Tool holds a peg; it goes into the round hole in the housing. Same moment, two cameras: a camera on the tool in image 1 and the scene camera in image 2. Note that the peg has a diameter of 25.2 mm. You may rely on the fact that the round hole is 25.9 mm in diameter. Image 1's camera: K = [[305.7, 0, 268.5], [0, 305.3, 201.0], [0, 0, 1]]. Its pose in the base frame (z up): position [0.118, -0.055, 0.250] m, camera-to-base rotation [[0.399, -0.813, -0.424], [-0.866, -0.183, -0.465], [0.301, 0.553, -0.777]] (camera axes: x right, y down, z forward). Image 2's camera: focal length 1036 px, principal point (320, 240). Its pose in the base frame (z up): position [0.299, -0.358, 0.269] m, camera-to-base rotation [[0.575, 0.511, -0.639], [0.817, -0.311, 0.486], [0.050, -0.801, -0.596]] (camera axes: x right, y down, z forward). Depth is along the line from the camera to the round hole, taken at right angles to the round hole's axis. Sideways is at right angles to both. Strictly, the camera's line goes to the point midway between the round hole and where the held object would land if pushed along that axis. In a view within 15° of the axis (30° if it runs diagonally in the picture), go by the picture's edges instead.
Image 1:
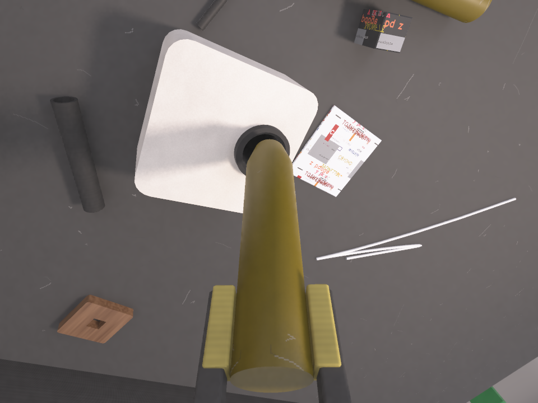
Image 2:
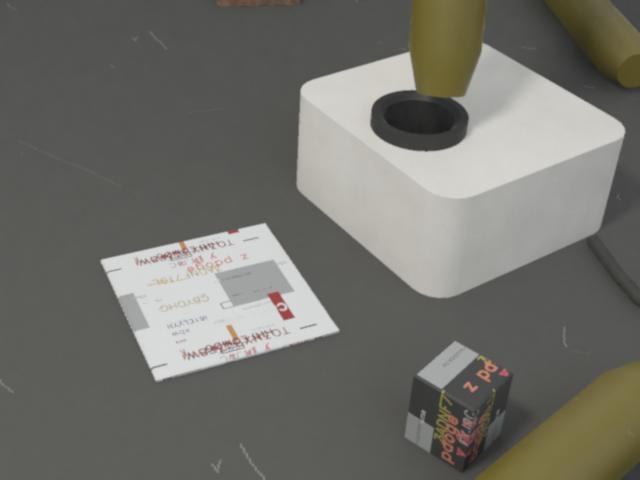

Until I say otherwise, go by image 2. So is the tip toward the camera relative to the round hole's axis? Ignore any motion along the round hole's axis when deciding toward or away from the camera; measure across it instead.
Yes

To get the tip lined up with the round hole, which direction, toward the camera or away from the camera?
Away

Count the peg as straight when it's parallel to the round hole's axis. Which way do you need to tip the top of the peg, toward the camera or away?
toward

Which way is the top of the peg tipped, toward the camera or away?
away

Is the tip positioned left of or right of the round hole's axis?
Right

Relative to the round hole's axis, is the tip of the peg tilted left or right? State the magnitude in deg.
Right, 2°

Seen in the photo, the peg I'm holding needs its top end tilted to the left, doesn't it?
No
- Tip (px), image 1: (269, 152)
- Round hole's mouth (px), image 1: (263, 155)
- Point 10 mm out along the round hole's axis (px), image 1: (268, 162)
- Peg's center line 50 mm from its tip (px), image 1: (270, 214)
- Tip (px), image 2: (440, 93)
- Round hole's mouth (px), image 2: (420, 113)
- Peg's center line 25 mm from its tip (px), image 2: (447, 20)
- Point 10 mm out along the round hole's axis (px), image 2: (423, 88)
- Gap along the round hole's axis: 10.6 mm
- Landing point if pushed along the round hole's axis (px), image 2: (437, 119)
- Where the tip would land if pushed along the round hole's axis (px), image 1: (264, 144)
